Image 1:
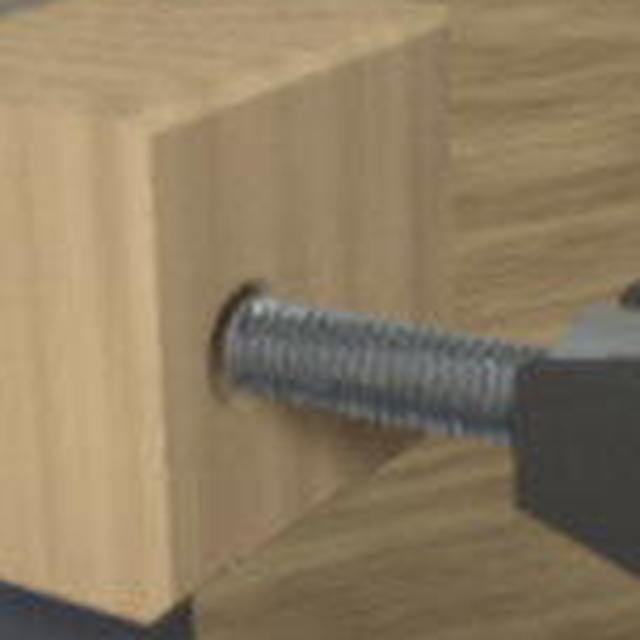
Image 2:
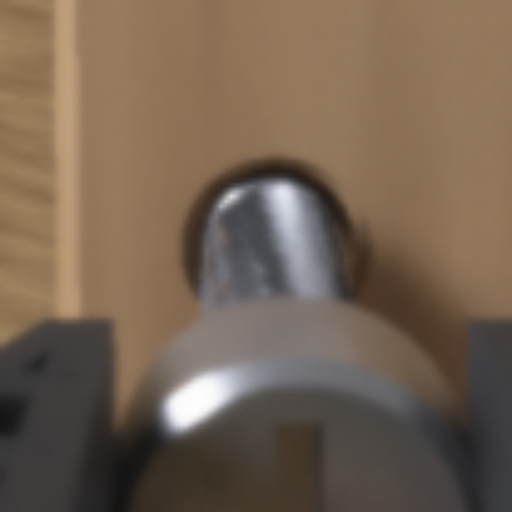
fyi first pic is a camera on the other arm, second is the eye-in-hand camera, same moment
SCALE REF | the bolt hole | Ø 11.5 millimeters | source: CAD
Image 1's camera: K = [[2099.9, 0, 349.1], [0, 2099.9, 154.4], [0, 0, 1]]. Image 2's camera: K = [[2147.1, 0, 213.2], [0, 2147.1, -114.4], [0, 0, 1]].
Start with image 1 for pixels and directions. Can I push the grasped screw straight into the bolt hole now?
Yes. It's lined up and straight, so push it straight in.
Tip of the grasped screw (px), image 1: [248, 343]
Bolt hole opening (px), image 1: [247, 346]
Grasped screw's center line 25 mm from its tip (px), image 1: [472, 386]
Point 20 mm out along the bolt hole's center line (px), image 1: [420, 383]
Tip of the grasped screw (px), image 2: [272, 244]
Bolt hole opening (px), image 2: [276, 249]
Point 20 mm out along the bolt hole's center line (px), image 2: [274, 357]
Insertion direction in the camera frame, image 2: [0.04, -0.16, 0.99]
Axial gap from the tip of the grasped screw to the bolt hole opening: 0 mm
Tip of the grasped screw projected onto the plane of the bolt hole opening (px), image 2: [272, 243]
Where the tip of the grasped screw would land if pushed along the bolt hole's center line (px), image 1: [246, 343]
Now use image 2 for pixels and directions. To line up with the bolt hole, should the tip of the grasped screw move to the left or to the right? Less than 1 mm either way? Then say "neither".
neither
